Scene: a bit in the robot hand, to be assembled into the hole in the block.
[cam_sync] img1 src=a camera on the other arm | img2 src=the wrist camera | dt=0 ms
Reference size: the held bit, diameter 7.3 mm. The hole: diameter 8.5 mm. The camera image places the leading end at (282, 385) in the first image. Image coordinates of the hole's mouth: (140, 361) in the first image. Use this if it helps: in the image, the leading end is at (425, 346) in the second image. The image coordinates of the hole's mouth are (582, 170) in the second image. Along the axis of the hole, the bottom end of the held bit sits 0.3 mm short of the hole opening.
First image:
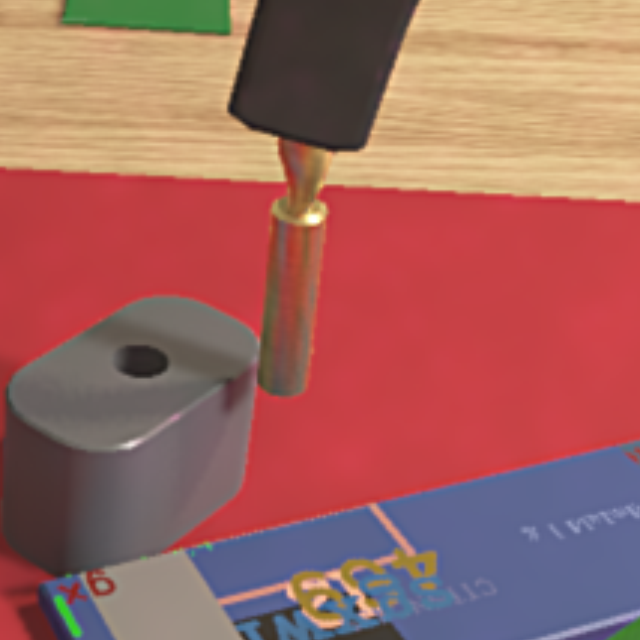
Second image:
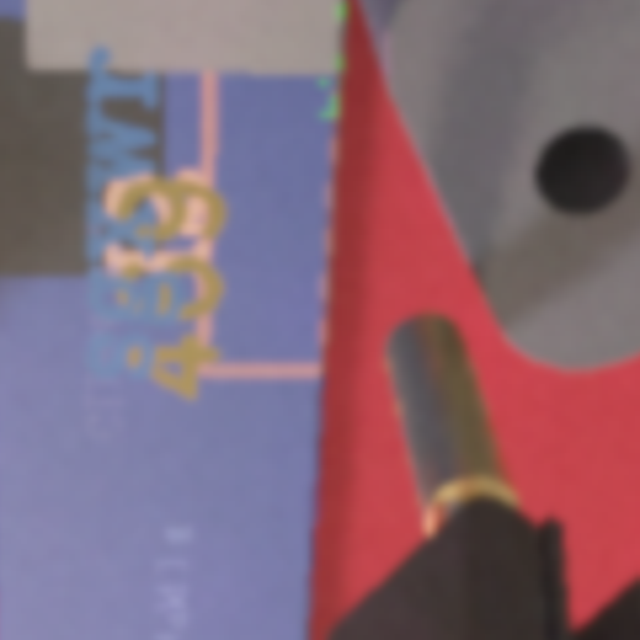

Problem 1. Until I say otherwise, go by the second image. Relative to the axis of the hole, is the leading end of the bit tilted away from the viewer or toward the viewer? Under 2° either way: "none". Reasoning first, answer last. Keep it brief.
If it were straight, the bit would be seen about 30° from end-on
It's seen about 27° from end-on
Its back end leans 30 - 27 = 3° toward the viewer, so its leading end points away from the viewer
Answer: Away
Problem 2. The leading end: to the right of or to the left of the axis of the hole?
Left
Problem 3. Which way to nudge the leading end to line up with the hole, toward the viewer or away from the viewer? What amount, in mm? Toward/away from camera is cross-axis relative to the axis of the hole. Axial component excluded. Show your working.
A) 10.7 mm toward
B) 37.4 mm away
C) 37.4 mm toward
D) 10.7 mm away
The second image: leading end at (425, 346), hole at (582, 170)
The first image: leading end at (282, 385), hole at (140, 361)
Let g be the gap along the axis, d the offset away from the second image's camera, and s the offset to the right in the second image
s ≈ -17.9 mm
In the second image it looks 7.7 mm out along the axis: 0.46 g + 0.88 d + 0.1 s = 7.7
In the first image it looks -1.8 mm out along the axis: 0.82 g + 0.44 d + 0.37 s = -1.8
Solving: g = 0.1 mm, d = 10.7 mm
Answer: A
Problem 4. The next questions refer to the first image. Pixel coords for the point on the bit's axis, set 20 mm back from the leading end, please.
(293, 270)
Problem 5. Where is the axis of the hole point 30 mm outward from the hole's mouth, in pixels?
(155, 181)
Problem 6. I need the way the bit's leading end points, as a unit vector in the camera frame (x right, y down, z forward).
[0.01, 0.81, 0.59]
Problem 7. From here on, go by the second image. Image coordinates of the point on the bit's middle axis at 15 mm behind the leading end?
(447, 427)
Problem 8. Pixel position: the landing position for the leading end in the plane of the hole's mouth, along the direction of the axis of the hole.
(424, 344)
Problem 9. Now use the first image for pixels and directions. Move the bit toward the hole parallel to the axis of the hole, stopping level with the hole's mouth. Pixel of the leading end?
(281, 387)
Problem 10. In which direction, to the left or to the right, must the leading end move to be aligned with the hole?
Left
